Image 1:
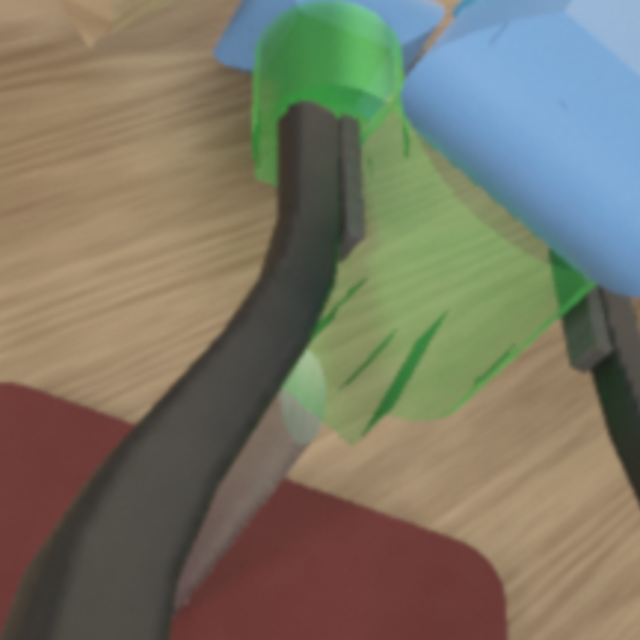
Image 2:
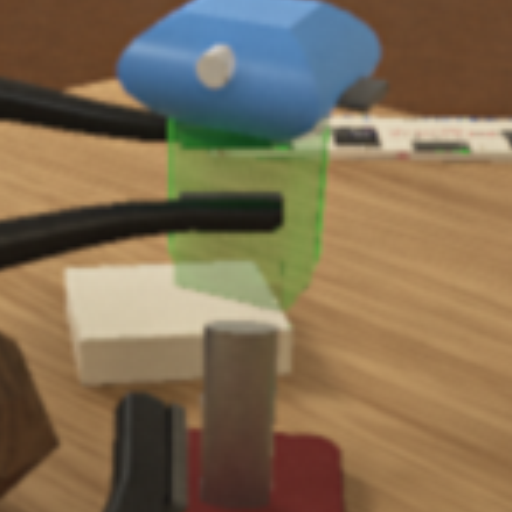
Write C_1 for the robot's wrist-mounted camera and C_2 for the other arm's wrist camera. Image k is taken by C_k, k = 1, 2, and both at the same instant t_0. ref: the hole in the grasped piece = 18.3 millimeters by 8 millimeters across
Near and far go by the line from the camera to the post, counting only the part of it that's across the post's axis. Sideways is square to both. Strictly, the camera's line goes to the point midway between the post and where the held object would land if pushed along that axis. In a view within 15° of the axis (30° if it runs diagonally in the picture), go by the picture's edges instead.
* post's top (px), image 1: [303, 394]
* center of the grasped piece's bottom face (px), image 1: [338, 348]
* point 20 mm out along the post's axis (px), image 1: [374, 299]
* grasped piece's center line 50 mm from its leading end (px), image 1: [591, 88]
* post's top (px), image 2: [241, 326]
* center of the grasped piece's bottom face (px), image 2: [242, 283]
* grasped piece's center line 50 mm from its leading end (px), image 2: [251, 55]
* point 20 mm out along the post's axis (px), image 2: [245, 240]
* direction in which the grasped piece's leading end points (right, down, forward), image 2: [0.00, 0.78, 0.62]
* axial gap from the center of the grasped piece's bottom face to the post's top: 10.2 mm
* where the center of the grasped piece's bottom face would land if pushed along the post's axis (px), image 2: [241, 326]
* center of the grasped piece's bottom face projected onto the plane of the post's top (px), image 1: [303, 395]
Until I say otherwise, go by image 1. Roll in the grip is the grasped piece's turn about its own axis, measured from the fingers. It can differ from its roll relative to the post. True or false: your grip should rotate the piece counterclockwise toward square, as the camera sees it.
True
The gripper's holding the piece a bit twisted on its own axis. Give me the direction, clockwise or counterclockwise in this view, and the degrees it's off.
Clockwise, 26°
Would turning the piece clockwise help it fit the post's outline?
No.
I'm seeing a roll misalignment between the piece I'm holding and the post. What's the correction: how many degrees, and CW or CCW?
22° CCW
